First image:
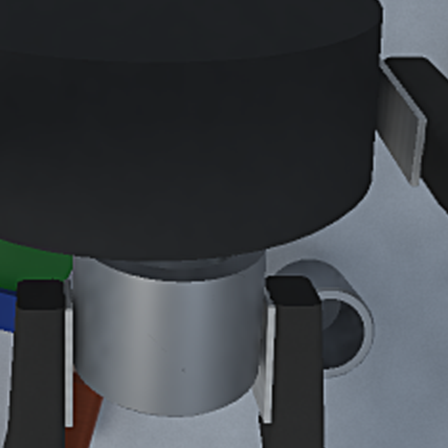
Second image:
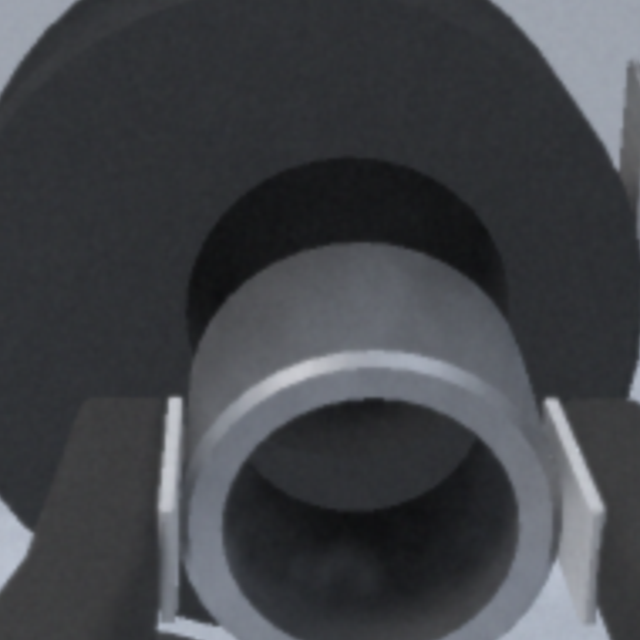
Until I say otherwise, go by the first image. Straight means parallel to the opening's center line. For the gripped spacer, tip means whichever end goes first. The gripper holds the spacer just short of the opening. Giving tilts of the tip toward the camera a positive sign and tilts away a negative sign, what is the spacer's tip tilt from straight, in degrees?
+1.9°
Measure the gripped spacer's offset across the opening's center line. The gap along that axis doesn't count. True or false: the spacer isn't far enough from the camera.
False
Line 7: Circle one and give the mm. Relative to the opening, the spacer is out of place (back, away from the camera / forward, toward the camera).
Back, away from the camera, 3.6 mm
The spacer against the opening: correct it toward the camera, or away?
toward the camera
